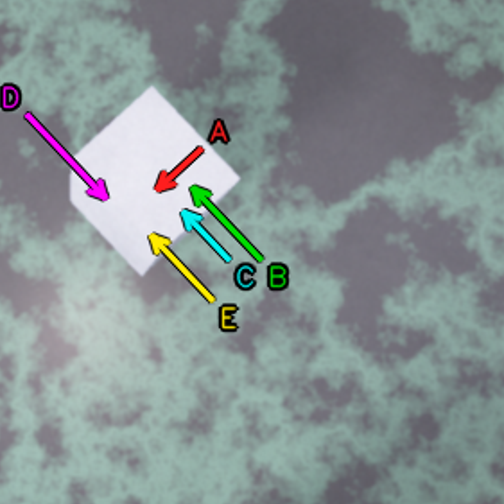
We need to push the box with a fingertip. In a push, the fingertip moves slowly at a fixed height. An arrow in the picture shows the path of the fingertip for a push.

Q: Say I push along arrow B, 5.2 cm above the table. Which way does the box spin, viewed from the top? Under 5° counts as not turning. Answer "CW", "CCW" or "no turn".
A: CCW
